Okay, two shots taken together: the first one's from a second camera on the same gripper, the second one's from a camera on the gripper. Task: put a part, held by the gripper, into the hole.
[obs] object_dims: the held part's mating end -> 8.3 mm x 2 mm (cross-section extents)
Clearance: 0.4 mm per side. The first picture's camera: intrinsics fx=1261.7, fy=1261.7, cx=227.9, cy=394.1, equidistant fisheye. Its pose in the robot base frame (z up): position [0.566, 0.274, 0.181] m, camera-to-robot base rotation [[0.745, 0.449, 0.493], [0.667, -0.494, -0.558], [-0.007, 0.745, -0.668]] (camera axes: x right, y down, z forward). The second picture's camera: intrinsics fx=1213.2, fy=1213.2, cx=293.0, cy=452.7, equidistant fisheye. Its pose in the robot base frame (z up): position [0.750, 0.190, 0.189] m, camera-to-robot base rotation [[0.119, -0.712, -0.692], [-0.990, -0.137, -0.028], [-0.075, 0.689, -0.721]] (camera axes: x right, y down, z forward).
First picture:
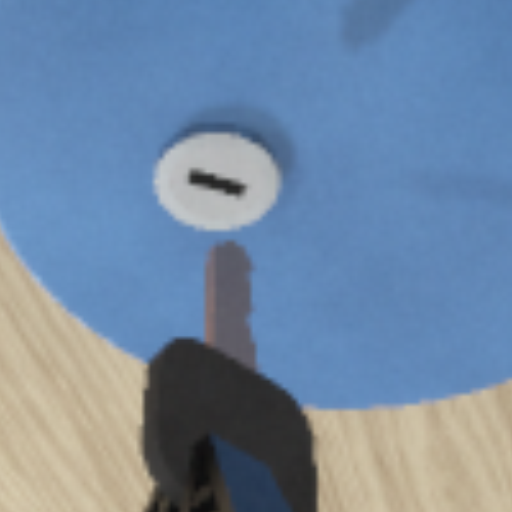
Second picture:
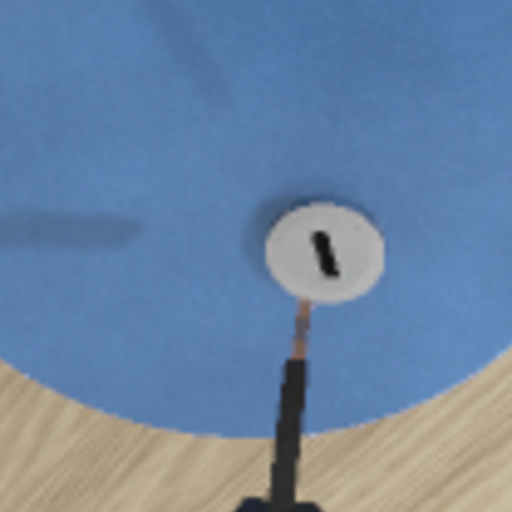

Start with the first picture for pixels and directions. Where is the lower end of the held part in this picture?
(234, 248)
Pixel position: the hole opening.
(216, 183)
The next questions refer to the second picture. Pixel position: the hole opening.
(325, 255)
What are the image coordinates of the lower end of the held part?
(304, 305)
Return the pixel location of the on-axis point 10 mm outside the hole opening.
(321, 292)
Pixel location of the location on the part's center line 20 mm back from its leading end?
(294, 394)
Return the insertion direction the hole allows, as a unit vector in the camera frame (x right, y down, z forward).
[0.07, -0.69, 0.72]
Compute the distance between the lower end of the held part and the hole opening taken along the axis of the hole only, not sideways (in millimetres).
15.7
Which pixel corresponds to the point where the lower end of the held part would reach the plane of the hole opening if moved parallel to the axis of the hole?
(311, 245)
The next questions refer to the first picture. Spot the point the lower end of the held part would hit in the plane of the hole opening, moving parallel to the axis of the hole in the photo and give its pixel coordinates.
(234, 179)
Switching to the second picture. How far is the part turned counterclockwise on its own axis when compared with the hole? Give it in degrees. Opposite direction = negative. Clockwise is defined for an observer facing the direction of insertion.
-19.1
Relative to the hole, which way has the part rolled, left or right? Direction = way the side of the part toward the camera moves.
Right
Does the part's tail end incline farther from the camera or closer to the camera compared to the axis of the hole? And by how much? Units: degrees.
0.0 degrees
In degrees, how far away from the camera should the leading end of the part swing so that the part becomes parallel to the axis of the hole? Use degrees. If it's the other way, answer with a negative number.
0.0
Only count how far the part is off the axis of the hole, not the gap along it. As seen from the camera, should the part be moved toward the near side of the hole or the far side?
far
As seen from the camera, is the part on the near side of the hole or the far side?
near
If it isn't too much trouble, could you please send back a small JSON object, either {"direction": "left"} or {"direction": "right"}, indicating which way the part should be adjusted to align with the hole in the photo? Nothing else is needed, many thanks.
{"direction": "right"}
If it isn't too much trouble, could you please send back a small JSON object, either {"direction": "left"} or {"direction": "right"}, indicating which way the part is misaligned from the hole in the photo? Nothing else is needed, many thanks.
{"direction": "left"}
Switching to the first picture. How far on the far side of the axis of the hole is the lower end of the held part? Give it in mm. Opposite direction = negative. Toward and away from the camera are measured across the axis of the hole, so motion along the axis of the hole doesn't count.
-0.8
